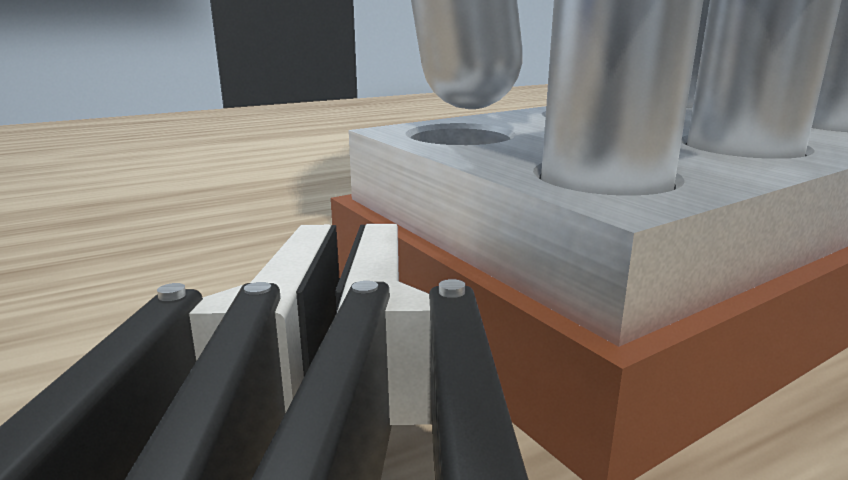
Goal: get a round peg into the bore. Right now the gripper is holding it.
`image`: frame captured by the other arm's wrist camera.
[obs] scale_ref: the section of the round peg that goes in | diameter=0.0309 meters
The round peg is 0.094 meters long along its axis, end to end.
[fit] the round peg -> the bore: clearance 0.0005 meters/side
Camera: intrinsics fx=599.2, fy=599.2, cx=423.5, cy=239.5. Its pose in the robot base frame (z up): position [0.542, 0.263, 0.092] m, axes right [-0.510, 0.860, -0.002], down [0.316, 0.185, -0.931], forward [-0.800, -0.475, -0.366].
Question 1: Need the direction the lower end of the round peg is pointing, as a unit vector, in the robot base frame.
[-0.06, 0.16, -0.99]
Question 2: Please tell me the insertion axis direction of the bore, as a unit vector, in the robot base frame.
[0.00, 0.00, -1.00]
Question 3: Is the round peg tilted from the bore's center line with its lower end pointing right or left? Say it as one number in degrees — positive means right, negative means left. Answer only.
10
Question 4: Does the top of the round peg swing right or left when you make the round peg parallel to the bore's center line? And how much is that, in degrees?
right, 10 degrees
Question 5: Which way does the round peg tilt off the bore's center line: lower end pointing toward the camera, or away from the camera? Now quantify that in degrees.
toward, 1 degree
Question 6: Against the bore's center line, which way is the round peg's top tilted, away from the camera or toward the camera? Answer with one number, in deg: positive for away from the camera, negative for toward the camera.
1
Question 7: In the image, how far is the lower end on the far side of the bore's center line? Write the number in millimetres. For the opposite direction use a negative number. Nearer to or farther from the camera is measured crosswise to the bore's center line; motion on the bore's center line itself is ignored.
0.6
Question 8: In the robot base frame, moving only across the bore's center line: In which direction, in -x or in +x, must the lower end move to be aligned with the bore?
+x
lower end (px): [478, 107]
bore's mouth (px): [460, 133]
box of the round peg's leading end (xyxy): [468, 105, 488, 109]
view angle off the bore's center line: 79 degrees
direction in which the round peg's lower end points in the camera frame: [0.17, 0.93, 0.33]
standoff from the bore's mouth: 8.1 mm
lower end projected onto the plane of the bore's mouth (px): [477, 133]
